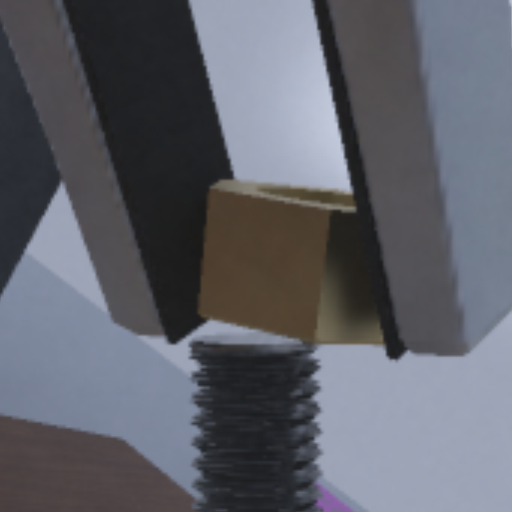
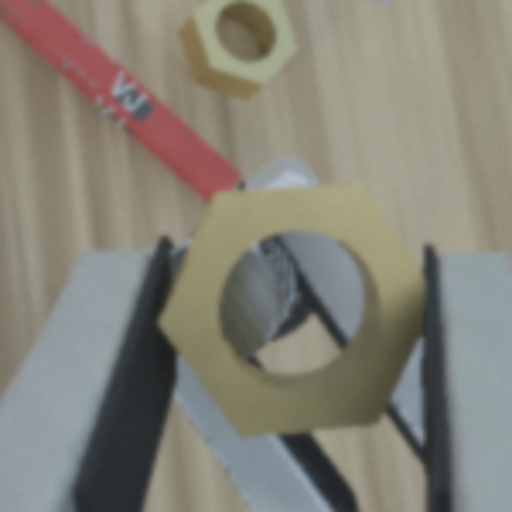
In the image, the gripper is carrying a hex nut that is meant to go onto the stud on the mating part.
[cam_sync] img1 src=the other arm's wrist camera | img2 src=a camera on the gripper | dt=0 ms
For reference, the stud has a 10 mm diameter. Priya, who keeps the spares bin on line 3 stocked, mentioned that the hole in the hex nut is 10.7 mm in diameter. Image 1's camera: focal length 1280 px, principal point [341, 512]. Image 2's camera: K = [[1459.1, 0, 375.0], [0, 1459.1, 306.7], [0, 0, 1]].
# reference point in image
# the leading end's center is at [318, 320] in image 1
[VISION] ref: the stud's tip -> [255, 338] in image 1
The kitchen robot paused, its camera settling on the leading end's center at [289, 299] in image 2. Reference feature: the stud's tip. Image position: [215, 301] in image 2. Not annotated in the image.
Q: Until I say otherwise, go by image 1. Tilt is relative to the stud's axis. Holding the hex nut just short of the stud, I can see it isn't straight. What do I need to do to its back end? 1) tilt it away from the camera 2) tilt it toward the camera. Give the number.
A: 1
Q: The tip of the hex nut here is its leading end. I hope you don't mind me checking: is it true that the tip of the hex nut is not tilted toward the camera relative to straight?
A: Yes
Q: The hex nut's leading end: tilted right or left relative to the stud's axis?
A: left
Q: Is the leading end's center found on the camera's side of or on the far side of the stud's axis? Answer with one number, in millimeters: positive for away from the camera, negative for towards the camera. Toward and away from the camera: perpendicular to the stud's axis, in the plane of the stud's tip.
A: -3.1
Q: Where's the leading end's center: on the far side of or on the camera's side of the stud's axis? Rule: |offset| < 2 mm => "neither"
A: camera's side
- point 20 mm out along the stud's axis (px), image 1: [250, 49]
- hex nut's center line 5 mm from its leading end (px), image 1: [326, 249]
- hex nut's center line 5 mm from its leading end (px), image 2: [295, 306]
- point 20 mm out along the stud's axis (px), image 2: [175, 330]
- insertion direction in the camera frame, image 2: [0.01, -0.09, 1.00]
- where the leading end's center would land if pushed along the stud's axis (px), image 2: [290, 298]
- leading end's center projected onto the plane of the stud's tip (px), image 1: [318, 342]
